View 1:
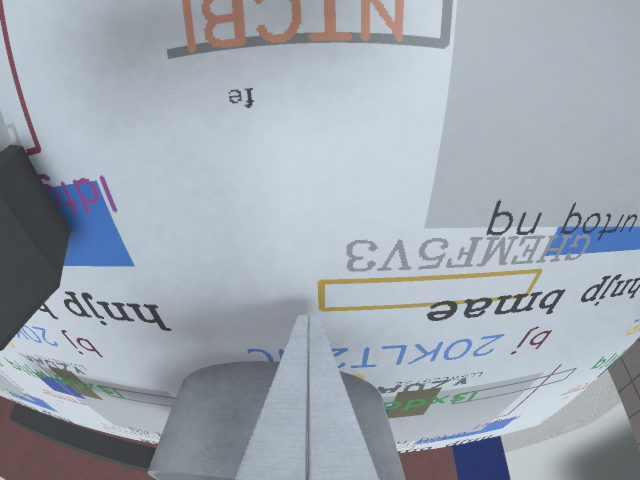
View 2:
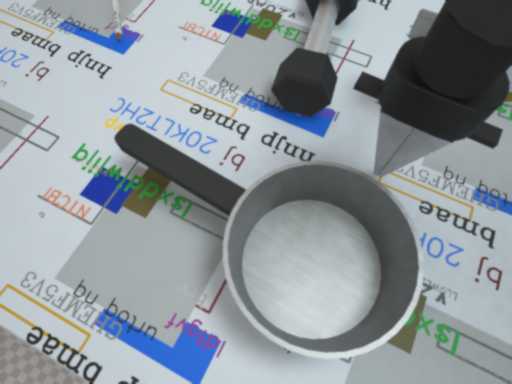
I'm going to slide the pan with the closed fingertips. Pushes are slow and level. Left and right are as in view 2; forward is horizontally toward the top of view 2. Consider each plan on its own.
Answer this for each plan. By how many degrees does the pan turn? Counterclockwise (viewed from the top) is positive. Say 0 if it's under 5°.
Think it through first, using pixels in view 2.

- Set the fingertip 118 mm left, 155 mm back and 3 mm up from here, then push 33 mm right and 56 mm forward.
Center of mass: (305, 254)
Path: (253, 353) to (293, 277)
The line of the push goes through the center of mass.
That leaves almost no lever to turn it.
Answer: 0

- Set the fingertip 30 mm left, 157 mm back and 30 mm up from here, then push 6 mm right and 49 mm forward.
Center of mass: (305, 254)
Path: (383, 358) to (381, 284)
Looking along the push, its line passes 54 mm right of the center of mass.
Pushing on the right turns it counterclockwise.
Answer: 23

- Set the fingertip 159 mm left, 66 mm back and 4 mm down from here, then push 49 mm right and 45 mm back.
Center of mass: (305, 254)
Path: (206, 241) to (262, 293)
Looking along the push, its line passes 45 mm right of the center of mass.
Pushing on the right turns it counterclockwise.
Answer: 28
